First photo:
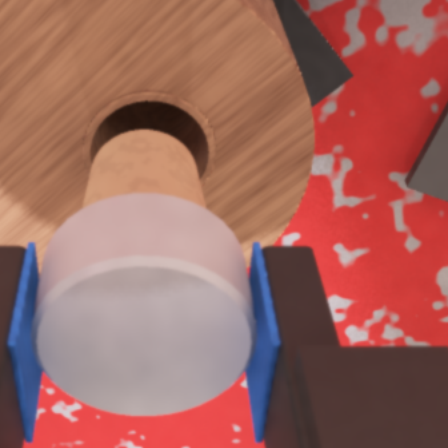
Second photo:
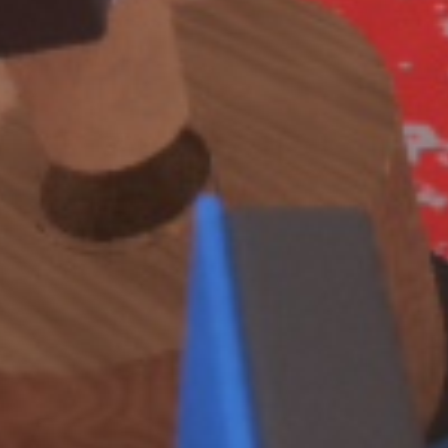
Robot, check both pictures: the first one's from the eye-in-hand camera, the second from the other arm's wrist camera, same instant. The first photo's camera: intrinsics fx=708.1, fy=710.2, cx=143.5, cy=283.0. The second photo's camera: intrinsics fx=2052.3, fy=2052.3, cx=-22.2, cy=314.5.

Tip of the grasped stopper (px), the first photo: [144, 177]
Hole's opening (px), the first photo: [149, 155]
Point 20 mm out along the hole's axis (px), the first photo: [150, 211]
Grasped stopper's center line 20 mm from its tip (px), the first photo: [144, 239]
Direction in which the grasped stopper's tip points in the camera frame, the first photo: [0.00, -0.66, 0.75]
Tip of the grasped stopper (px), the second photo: [113, 119]
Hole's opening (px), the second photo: [124, 178]
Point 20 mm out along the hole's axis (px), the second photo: [87, 69]
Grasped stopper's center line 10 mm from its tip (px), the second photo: [95, 63]
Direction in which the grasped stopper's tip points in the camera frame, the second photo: [0.29, 0.68, 0.67]
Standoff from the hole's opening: 9.9 mm
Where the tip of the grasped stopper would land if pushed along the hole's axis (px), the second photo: [131, 172]
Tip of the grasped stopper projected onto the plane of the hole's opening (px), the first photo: [144, 151]
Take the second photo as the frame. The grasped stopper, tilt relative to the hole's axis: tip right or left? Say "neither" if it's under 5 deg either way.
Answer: neither
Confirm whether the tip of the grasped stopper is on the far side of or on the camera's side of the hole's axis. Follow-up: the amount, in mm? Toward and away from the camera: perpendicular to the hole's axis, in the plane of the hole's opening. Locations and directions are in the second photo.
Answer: 0.9 mm to the far side
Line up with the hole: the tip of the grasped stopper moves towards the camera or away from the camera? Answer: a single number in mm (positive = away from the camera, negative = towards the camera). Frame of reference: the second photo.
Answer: -0.9
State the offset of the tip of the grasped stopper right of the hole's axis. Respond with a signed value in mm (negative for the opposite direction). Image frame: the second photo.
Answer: 1.2
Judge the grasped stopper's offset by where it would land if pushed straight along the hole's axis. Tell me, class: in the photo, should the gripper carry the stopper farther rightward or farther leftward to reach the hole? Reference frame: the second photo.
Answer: It should carry it farther leftward.
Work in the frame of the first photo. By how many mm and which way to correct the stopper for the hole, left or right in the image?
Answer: 1.1 mm right
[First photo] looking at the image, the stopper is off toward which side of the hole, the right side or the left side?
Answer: the left side
